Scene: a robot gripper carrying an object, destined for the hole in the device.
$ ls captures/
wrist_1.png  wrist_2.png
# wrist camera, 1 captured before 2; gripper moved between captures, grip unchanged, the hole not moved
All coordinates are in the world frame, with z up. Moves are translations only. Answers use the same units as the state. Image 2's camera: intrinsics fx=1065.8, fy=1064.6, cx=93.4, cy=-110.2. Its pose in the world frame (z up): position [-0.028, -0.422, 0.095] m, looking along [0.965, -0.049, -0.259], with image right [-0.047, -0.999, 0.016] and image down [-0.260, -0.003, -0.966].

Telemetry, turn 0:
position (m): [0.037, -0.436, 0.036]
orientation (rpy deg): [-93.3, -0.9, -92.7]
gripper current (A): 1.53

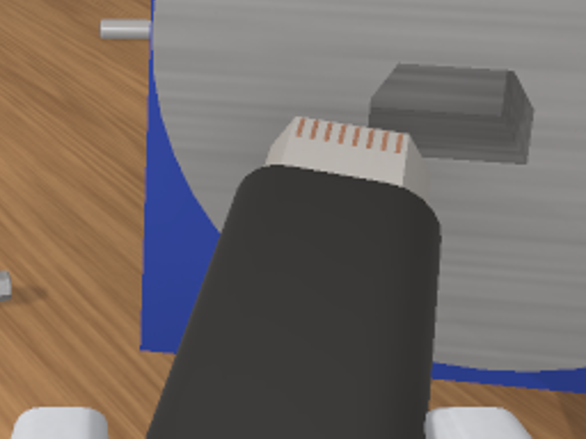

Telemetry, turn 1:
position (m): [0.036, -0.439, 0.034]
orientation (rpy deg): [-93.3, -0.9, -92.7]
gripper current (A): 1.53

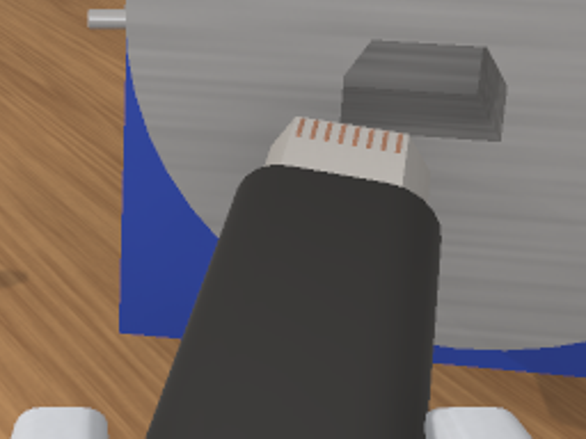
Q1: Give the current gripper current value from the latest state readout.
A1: 1.53 A
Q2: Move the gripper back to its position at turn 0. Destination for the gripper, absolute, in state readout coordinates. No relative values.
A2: [0.037, -0.436, 0.036]
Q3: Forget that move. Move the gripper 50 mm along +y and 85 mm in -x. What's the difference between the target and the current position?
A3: [-0.085, 0.050, 0.000]
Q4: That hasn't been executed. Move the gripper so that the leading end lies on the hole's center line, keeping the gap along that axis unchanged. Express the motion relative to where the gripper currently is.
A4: [-0.001, -0.007, 0.008]
